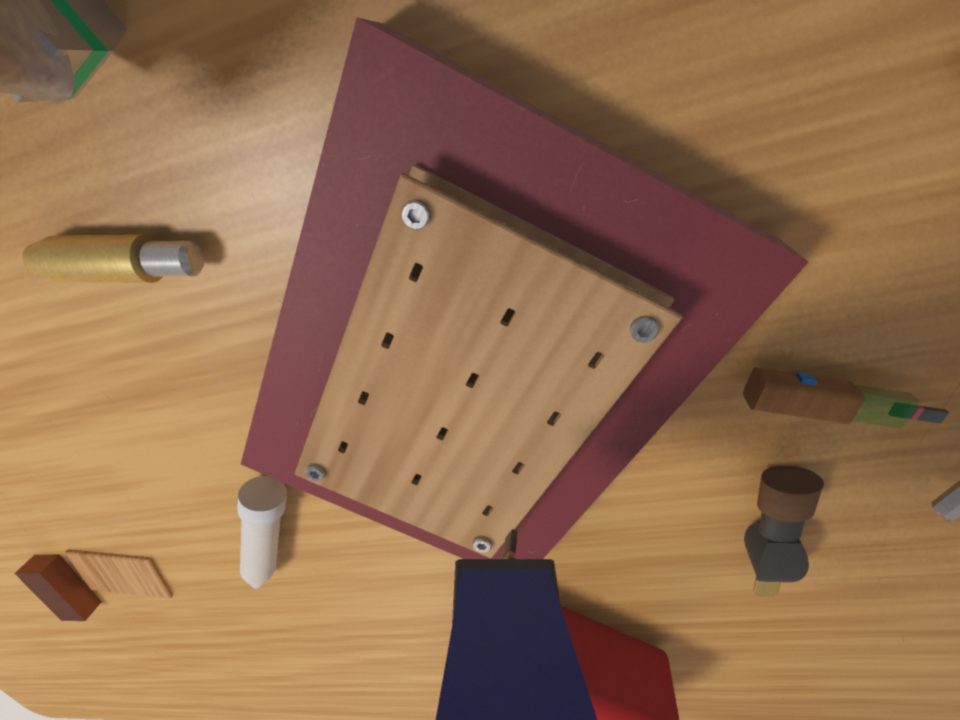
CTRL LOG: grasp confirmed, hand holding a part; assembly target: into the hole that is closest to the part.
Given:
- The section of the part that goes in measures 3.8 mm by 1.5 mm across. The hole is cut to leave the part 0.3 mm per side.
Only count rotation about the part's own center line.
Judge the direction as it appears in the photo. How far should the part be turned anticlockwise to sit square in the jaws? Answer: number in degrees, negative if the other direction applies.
25
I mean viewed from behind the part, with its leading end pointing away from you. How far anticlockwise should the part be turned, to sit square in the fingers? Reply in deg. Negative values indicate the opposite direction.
25
